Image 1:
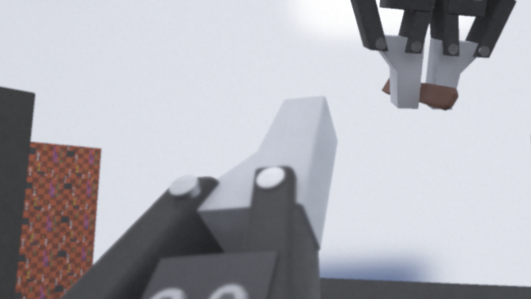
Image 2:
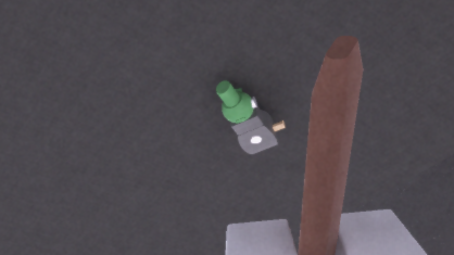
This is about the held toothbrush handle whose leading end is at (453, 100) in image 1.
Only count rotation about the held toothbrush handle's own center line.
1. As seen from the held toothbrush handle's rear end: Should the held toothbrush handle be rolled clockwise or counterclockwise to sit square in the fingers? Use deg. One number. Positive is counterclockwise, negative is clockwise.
-29
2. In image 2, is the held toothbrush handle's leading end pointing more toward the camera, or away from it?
Toward
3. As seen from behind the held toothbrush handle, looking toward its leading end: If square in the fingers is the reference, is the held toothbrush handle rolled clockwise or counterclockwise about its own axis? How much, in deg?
29 deg counterclockwise
